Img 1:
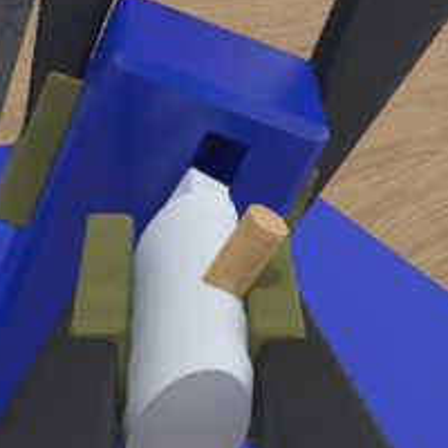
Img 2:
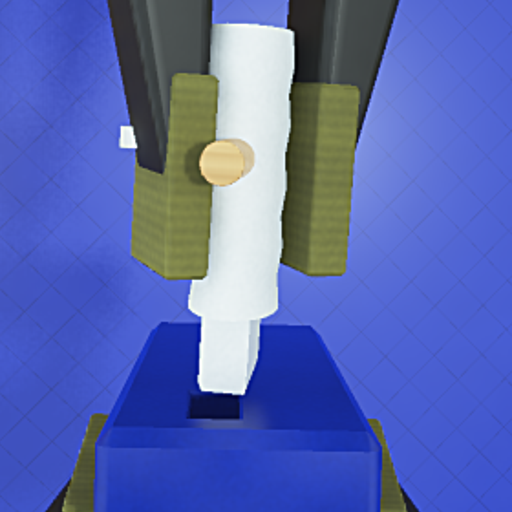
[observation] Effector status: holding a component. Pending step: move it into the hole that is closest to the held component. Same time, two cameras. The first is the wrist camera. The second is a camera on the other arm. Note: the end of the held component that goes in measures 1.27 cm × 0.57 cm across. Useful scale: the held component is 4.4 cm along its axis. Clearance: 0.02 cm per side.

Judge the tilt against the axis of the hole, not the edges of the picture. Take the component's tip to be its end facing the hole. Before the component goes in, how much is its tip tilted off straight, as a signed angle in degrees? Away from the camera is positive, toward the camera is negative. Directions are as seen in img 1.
+5°

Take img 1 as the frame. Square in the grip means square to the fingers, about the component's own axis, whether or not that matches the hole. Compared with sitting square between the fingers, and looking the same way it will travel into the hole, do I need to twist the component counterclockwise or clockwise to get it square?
counterclockwise

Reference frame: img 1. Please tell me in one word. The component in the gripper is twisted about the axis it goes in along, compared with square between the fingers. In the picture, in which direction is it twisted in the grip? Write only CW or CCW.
CW

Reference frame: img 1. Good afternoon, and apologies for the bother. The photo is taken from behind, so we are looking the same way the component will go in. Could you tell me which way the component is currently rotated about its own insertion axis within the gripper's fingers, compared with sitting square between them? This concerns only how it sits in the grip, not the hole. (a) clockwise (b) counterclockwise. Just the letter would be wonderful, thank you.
a

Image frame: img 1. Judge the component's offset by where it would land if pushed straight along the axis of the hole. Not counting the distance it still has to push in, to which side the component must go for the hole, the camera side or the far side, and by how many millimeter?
To the camera side, 3.2 mm.

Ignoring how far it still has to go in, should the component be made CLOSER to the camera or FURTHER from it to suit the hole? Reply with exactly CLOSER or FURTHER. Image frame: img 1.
CLOSER

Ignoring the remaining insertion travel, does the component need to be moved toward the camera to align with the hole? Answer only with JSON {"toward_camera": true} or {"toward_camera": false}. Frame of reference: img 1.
{"toward_camera": true}

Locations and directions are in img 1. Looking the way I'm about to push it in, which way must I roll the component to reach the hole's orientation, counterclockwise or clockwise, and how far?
Counterclockwise, 8°.

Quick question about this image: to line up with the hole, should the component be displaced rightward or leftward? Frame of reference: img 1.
It should be displaced rightward.

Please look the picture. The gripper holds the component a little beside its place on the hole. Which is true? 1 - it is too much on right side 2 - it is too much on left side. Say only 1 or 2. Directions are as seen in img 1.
2

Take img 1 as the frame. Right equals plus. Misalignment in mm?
-3.4 mm
